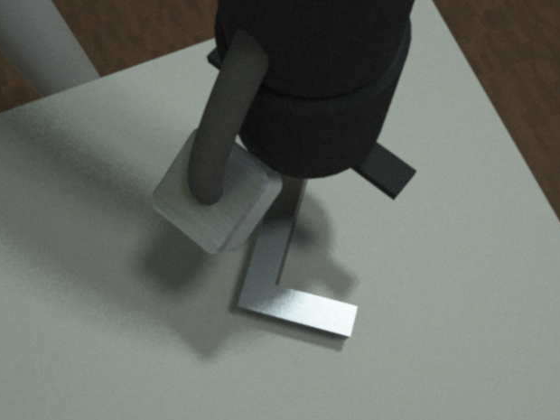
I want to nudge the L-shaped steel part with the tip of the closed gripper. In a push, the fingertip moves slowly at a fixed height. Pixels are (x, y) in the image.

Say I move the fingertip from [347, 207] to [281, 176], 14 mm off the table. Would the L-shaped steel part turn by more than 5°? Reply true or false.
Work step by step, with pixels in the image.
In the image, it goes mostly left.
The center of mass is at [287, 260].
The push's line passes above the center of mass.
Pushing left, above the center of mass, turns it counterclockwise.
Answer: true
